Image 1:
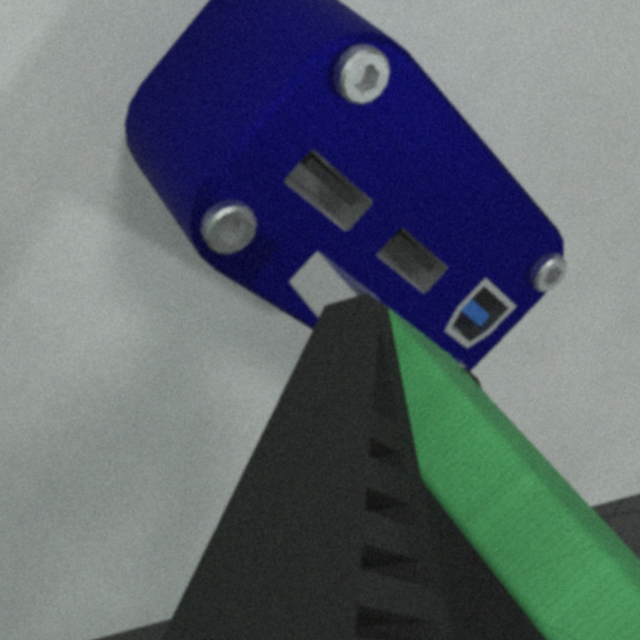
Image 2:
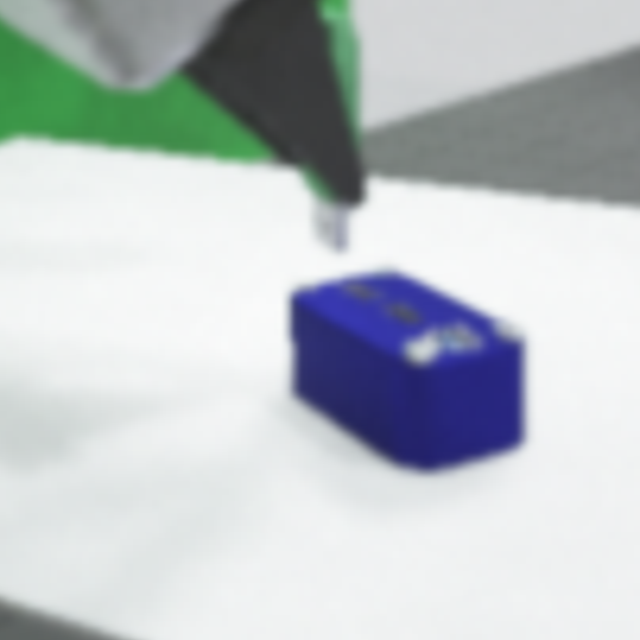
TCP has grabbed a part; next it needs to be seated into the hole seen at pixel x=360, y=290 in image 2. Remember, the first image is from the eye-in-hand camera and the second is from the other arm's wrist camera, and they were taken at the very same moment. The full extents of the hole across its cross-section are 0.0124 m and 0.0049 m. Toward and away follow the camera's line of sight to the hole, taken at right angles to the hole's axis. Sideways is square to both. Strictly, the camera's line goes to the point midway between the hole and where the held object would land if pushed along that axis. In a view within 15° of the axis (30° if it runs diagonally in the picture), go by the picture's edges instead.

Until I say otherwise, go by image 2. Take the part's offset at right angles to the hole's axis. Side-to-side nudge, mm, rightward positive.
6.3 mm

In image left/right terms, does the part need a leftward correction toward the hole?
No

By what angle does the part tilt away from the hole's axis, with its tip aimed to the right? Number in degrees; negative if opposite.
-1

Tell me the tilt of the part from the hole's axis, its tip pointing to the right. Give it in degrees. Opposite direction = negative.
-1

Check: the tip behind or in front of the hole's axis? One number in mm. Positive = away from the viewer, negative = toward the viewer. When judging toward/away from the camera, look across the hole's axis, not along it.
-3.1

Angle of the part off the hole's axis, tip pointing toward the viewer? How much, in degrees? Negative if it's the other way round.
-3
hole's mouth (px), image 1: [330, 192]
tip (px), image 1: [333, 288]
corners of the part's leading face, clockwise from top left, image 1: [316, 249], [375, 294], [348, 322], [287, 280]
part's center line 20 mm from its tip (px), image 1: [436, 408]
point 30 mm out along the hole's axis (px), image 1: [476, 344]
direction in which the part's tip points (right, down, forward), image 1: [-0.51, -0.61, 0.60]
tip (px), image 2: [330, 247]
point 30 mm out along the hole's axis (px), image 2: [357, 160]
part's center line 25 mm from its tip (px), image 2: [330, 137]
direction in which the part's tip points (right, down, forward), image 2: [-0.03, 0.96, 0.28]
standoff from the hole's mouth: 11.2 mm
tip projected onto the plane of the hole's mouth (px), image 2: [332, 295]
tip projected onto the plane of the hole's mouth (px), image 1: [289, 235]

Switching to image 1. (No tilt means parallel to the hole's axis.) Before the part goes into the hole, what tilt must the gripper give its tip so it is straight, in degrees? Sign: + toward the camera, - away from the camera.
-3°

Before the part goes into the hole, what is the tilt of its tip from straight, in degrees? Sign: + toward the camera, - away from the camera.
+3°

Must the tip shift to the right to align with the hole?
yes

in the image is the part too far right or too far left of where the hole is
too far left
